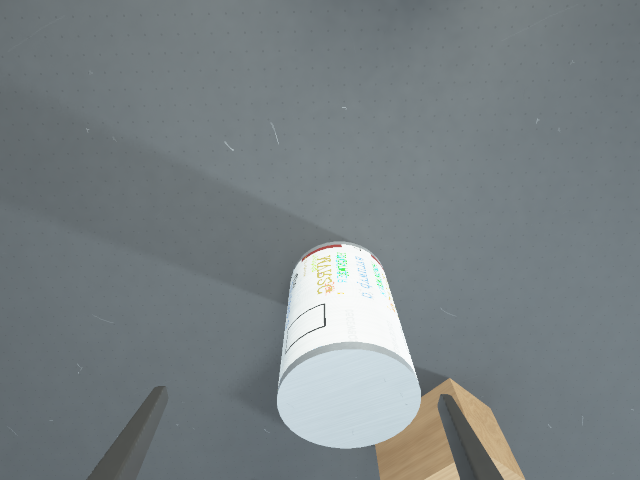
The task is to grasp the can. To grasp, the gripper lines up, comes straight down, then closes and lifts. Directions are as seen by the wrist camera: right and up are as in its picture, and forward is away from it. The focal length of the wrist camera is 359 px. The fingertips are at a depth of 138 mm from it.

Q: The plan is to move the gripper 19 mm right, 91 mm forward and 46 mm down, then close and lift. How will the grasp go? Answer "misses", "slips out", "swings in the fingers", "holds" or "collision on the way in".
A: slips out
